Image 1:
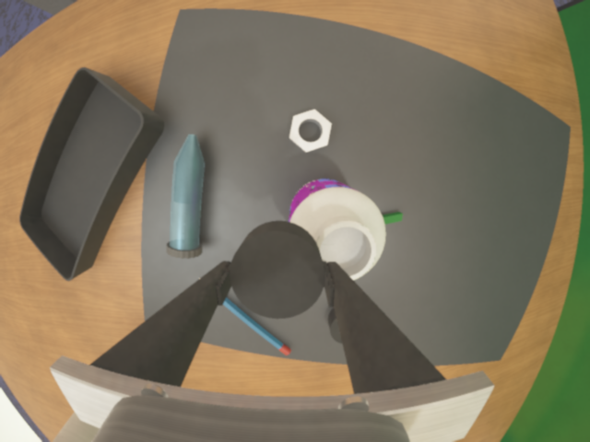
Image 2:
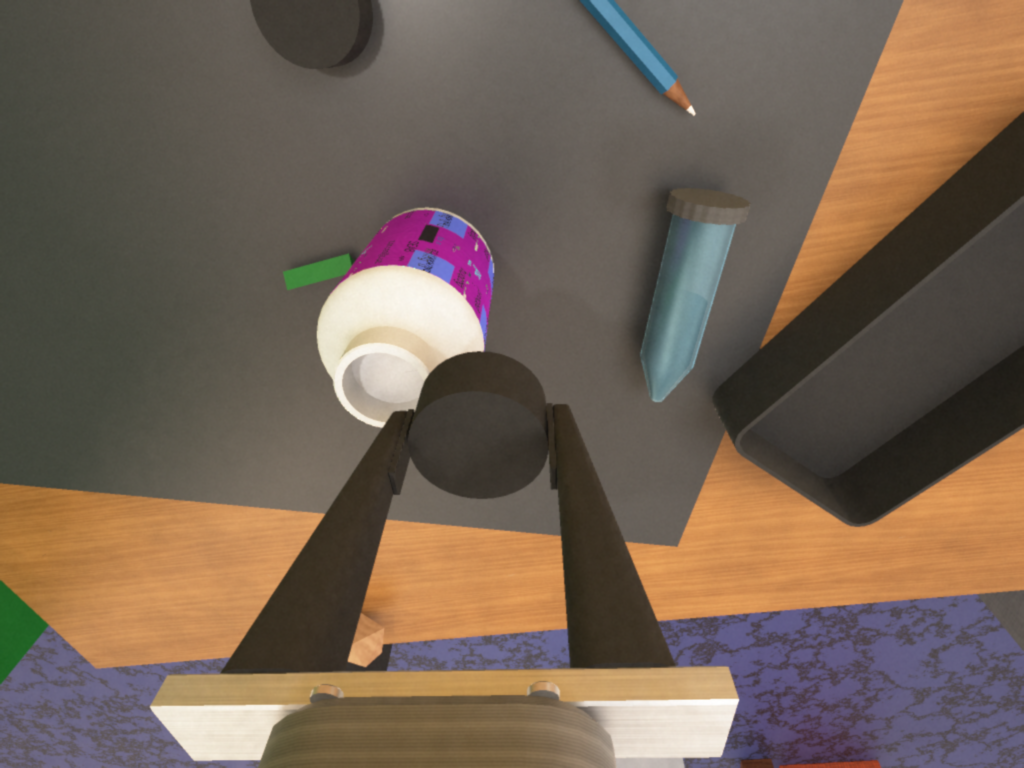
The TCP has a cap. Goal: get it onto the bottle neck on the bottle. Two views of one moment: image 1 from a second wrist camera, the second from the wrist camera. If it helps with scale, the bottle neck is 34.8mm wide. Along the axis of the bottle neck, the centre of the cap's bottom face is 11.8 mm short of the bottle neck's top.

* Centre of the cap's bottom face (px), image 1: (279, 260)
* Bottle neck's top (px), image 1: (345, 252)
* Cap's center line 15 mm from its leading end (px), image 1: (277, 272)
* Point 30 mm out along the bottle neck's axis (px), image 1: (357, 275)
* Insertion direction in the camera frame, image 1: [0.00, -0.22, 0.98]
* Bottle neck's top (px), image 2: (384, 389)
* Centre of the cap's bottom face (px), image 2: (483, 405)
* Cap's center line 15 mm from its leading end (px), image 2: (479, 435)
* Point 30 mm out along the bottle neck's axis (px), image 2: (361, 445)
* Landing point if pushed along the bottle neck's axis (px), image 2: (485, 384)
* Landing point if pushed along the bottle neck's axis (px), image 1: (280, 252)
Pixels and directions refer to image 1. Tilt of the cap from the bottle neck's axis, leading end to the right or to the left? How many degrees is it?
Left, 0.2°
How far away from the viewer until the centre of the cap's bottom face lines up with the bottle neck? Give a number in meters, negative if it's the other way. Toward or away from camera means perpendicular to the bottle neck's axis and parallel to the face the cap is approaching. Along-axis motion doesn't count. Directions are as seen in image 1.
0.0072
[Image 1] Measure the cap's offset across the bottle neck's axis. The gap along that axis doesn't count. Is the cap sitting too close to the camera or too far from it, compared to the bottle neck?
Too close
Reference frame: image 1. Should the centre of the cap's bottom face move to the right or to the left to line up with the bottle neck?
Right
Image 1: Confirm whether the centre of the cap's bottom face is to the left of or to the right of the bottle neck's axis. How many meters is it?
Left, 0.0339 m
